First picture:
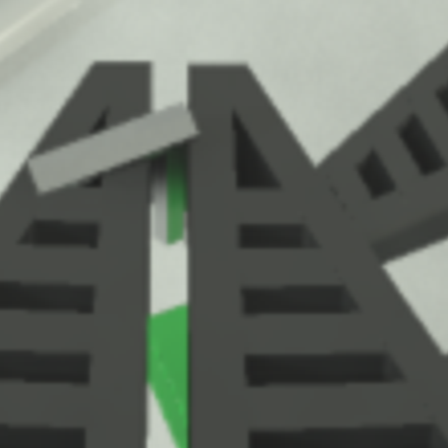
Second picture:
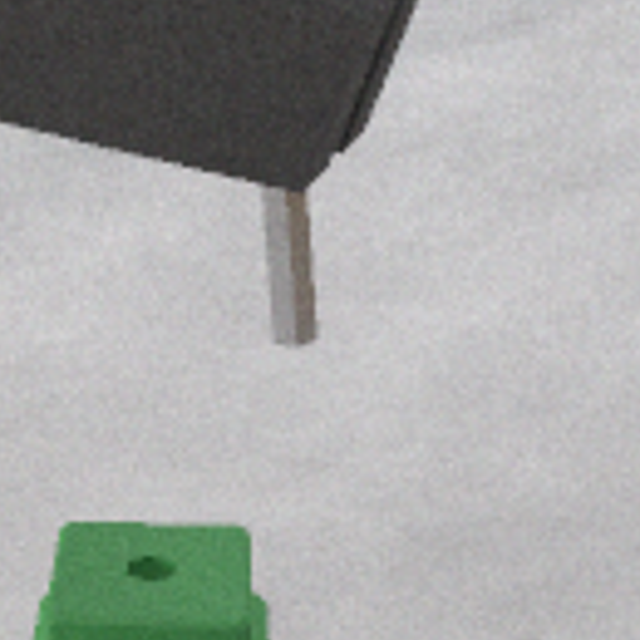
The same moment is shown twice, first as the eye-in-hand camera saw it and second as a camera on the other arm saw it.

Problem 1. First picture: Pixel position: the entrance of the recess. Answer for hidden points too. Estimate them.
x=230, y=349
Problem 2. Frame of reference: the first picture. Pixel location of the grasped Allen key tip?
x=168, y=230
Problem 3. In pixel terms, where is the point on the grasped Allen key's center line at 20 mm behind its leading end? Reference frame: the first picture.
x=169, y=170
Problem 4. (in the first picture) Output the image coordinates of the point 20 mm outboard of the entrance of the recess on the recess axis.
x=225, y=294
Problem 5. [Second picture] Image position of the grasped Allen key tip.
x=295, y=338
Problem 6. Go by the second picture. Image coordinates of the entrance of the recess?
x=151, y=568
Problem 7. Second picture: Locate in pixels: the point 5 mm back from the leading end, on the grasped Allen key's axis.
x=289, y=268
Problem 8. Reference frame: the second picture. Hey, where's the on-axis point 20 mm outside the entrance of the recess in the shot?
x=154, y=294
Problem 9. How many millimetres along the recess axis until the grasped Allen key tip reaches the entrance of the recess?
16.2 mm
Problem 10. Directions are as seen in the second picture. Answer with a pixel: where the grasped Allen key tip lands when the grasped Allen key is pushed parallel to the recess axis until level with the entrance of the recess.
x=286, y=555
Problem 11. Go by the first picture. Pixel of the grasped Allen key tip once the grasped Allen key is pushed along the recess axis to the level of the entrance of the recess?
x=178, y=280
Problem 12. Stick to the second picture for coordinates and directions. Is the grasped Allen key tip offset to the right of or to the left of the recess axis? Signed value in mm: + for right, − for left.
+9.1
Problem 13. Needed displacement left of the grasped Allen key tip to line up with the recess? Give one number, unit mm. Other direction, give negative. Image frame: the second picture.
+9.1
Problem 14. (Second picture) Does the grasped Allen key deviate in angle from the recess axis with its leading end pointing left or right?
right
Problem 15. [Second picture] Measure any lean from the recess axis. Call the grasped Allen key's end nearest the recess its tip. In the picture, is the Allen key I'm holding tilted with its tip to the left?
No
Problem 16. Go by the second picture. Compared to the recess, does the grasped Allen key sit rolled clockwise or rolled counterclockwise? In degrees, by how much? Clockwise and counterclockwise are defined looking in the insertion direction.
Can't tell exactly from this view: somewhere between 3 degrees clockwise and 26 degrees counterclockwise. A closer look or another angle would help.
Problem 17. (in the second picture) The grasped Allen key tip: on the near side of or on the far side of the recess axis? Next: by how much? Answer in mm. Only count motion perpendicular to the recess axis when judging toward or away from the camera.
2.1 mm to the far side
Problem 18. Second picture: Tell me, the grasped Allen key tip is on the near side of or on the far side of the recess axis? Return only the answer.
far side
